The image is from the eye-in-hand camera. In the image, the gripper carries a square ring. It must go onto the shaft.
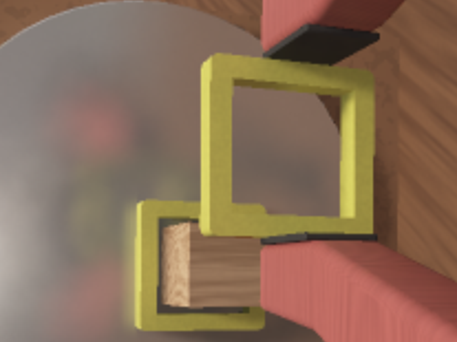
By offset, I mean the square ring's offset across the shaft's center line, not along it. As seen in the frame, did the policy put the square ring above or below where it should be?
Above
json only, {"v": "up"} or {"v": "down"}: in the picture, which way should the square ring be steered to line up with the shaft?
{"v": "down"}
